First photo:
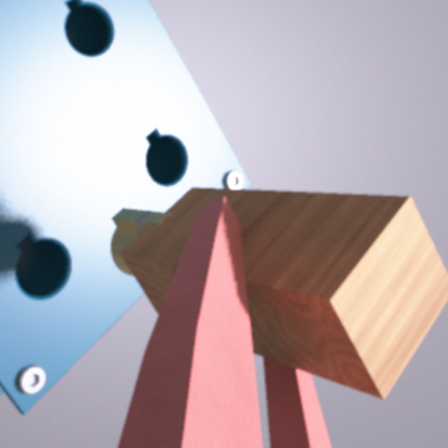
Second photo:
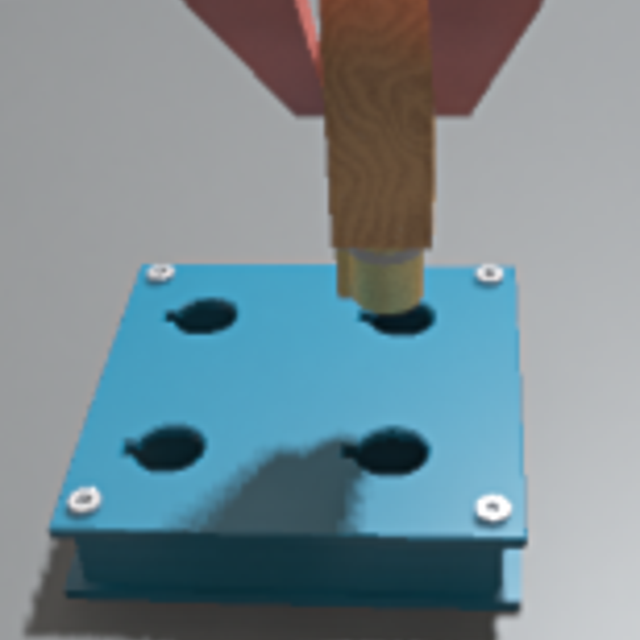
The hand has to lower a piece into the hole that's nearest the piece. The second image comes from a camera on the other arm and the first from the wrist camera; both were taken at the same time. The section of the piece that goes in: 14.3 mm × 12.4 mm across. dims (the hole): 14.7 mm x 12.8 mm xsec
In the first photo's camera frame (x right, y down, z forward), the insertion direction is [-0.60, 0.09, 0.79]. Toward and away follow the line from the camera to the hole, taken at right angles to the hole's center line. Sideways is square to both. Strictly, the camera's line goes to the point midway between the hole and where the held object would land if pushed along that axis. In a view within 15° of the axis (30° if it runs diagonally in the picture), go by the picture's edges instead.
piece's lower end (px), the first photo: (135, 244)
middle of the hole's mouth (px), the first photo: (44, 268)
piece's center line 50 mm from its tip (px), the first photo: (316, 278)
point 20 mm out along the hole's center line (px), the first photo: (85, 281)
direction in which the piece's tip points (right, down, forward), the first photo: [-0.60, 0.09, 0.79]
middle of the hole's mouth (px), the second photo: (391, 451)
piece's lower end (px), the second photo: (387, 294)
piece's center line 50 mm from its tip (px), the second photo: (381, 15)
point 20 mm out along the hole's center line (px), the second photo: (389, 357)
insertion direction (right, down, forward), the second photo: [0.01, 0.72, 0.69]
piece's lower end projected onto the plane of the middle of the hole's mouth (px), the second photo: (389, 411)
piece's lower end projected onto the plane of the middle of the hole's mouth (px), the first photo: (78, 233)

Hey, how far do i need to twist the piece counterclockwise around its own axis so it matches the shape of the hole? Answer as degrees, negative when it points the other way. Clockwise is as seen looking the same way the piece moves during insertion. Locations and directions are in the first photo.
0

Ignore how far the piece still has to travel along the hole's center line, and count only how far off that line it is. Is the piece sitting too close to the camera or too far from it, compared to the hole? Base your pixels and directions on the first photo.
Too far

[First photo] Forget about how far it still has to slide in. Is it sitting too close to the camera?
No

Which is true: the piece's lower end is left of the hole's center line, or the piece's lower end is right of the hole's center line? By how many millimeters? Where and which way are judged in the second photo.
left, 0.2 mm

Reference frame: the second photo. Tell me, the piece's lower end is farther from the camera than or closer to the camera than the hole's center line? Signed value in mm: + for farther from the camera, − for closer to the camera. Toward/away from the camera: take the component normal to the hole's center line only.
11.1

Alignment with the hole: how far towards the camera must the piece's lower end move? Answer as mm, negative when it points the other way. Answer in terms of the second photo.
11.1
